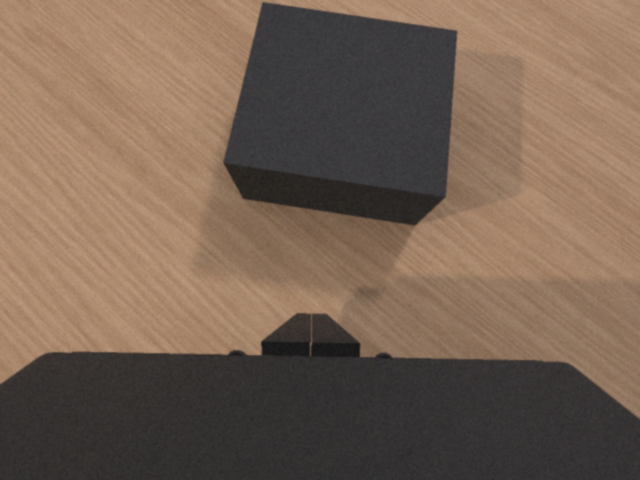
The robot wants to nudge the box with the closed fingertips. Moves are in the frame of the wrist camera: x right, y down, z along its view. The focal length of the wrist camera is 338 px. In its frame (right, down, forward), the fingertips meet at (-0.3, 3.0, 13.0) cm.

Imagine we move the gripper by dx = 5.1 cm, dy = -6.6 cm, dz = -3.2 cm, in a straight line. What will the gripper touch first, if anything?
Nothing
